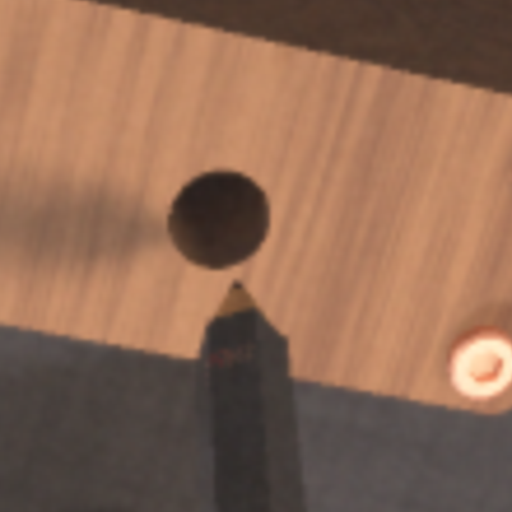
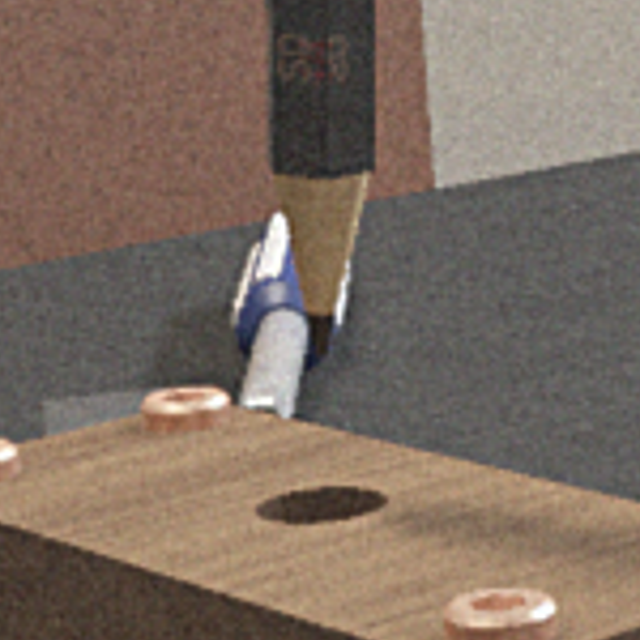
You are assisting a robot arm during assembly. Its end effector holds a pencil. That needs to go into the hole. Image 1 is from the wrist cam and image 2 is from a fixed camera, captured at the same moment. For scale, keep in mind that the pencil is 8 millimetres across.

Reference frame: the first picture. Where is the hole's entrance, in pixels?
(219, 220)
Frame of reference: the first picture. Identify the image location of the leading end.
(236, 284)
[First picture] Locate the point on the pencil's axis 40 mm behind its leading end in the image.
(251, 502)
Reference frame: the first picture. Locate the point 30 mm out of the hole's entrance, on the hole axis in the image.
(273, 369)
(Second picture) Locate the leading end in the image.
(321, 355)
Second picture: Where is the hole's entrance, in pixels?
(321, 505)
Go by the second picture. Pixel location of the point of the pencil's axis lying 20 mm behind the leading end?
(320, 74)
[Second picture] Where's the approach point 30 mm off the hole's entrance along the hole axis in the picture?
(283, 81)
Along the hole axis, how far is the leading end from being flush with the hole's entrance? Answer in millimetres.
11 mm
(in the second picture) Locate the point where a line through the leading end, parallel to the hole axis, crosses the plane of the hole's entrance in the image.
(333, 499)
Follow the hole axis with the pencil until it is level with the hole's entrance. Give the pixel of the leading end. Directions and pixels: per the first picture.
(219, 235)
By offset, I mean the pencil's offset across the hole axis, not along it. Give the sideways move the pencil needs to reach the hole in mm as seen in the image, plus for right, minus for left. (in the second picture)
-1 mm
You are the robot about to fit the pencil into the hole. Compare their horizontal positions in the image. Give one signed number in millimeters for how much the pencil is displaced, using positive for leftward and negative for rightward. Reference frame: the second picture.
-1 mm
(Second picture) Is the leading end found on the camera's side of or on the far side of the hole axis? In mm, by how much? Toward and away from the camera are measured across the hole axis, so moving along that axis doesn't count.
far side, 1 mm
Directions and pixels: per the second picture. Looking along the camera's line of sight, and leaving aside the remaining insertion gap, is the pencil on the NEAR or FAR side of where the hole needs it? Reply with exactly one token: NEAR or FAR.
FAR
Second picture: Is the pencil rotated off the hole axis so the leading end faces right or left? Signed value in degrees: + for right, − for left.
-5
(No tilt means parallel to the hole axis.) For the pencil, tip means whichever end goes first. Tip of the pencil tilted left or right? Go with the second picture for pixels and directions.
Left
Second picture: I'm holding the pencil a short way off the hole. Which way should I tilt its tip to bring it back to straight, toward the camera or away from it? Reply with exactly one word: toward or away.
toward
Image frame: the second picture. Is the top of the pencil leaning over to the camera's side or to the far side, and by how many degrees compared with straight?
To the camera's side, 6 degrees.
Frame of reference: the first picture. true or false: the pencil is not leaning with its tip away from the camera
false
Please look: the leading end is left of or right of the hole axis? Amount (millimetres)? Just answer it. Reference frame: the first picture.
0 mm
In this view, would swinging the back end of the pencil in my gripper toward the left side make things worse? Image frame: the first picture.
Yes
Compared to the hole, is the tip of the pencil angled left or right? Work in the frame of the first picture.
Right.
